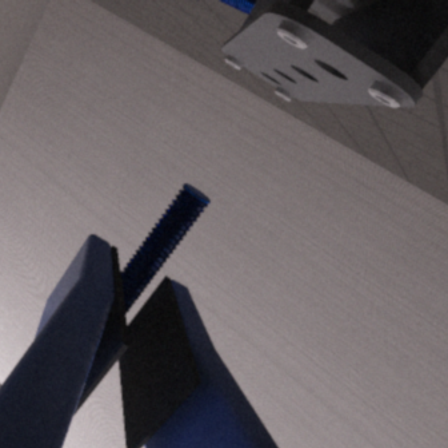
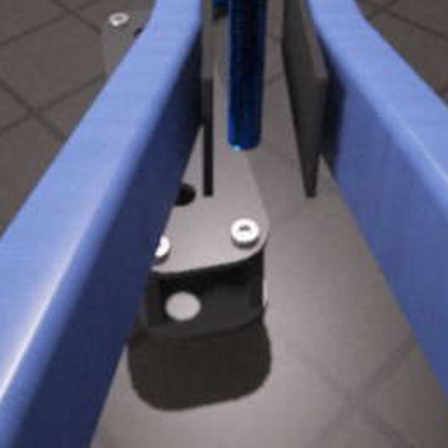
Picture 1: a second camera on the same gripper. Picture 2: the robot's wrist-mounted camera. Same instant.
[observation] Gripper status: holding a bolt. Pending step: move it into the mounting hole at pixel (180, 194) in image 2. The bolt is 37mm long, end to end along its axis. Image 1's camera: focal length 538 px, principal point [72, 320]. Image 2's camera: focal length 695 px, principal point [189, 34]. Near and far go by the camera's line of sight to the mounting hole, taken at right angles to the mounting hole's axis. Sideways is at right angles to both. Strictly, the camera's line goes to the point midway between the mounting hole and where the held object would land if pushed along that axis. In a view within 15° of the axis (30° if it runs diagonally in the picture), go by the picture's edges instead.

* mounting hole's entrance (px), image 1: [330, 69]
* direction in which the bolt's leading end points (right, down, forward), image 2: [0.02, 0.85, 0.52]

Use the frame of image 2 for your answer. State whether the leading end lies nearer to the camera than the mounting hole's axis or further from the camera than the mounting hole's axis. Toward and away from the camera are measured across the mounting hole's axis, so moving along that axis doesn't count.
nearer
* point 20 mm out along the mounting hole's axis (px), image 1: [261, 168]
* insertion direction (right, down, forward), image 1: [0.48, -0.77, -0.41]
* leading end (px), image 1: [198, 192]
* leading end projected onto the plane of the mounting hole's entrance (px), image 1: [305, 30]
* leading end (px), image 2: [244, 140]

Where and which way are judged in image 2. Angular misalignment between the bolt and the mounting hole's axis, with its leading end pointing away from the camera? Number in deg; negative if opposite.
-3

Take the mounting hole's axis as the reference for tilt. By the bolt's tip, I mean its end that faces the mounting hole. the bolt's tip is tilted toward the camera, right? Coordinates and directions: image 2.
yes
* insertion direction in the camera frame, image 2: [0.05, 0.82, 0.57]
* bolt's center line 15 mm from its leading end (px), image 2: [246, 67]
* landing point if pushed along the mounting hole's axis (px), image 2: [244, 247]

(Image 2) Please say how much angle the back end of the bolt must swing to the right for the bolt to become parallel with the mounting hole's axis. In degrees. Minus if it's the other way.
-2

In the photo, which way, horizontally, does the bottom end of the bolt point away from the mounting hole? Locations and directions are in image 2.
Left
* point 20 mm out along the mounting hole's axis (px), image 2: [174, 123]
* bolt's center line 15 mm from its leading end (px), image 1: [148, 259]

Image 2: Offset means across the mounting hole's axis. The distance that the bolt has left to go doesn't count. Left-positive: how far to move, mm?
13 mm

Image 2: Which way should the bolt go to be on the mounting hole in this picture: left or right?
left

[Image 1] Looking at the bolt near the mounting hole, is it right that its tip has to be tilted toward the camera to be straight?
No
